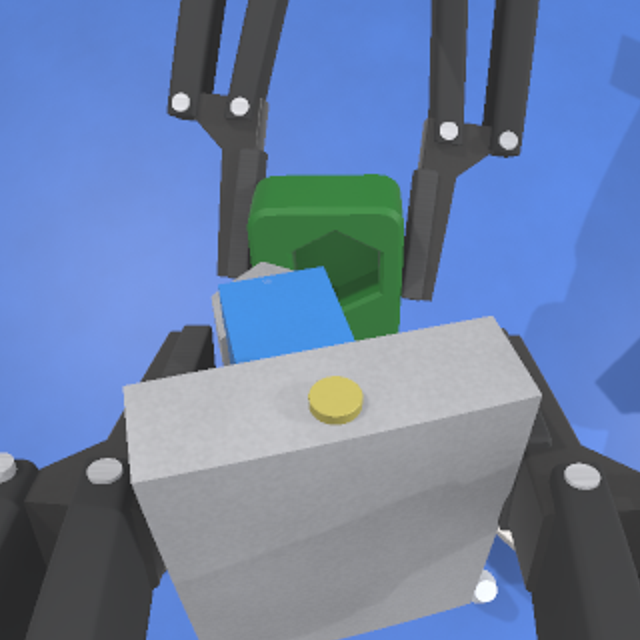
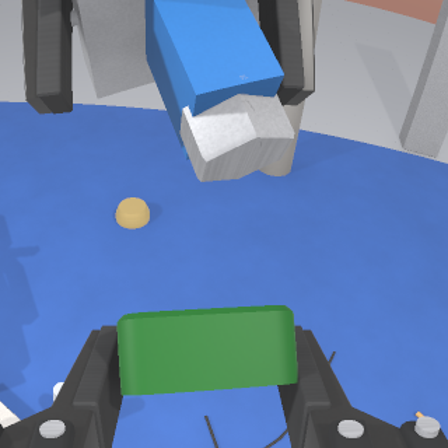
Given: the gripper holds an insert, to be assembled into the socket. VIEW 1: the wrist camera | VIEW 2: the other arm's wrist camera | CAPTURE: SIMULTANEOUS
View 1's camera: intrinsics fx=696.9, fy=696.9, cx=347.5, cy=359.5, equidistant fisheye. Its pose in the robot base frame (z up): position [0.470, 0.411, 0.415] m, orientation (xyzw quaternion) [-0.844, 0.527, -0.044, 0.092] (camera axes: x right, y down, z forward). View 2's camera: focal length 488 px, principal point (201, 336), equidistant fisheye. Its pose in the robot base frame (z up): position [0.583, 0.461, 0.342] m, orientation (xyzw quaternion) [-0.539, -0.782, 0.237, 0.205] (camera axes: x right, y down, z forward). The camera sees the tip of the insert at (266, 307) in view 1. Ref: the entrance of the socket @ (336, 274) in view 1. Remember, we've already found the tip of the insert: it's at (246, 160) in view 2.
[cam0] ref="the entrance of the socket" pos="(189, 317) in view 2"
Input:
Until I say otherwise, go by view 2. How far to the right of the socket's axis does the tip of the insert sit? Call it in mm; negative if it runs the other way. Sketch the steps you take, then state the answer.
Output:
Tip at (246, 160), socket at (189, 317)
Gap along the axis ≈ 31.5 mm
Pushed straight in, it lands at (259, 306)
Its miss has a component of 70.4 px right
Scale that way ≈ 4.63 px/mm
Offset = 70.4 / 4.63 = 15.2 mm
Answer: 15.2
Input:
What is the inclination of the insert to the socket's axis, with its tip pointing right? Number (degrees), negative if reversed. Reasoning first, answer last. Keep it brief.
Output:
Tip at (246, 160)
30 mm back along its center line: (198, 51)
If it were straight, that would be at (234, 48)
The difference has a component of 35.6 px left
At about 4.29 px/mm, that's 35.6 / 4.29 = 8.3 mm
Its rear end leans asin(8.3 / 30) = 16° that way, so its tip points right
Answer: 16
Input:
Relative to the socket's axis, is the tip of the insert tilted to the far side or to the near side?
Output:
Far side
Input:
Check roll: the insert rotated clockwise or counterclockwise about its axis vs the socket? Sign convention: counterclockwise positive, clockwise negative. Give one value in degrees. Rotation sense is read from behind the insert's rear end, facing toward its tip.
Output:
-1
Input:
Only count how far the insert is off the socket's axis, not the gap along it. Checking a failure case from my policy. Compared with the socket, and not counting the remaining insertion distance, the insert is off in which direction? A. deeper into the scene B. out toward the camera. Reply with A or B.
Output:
B
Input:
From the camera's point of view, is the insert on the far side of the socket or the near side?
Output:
The near side
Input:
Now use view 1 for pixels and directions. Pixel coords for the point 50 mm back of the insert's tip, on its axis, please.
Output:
(333, 523)
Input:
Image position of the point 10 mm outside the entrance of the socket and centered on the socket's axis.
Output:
(335, 301)
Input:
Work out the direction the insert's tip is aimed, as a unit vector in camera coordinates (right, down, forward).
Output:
[-0.27, -0.68, 0.68]
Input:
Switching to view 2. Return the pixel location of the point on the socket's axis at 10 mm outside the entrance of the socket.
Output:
(186, 274)
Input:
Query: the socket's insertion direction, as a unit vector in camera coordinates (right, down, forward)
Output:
[0.07, 1.00, -0.05]
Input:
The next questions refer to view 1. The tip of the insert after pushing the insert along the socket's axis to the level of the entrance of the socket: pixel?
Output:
(279, 217)
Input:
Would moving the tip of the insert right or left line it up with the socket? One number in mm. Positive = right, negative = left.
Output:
14.5
